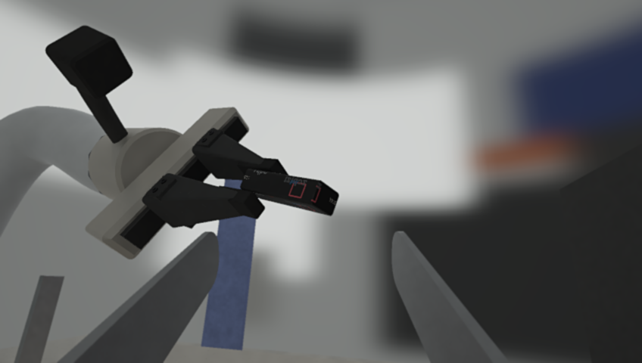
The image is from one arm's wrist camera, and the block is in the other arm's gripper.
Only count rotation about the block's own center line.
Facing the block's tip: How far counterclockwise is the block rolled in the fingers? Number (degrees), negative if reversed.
20
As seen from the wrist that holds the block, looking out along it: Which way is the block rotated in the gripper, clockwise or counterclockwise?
clockwise
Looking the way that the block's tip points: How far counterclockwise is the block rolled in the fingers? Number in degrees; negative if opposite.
-20
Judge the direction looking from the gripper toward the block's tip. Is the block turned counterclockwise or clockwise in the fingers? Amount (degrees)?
20° clockwise
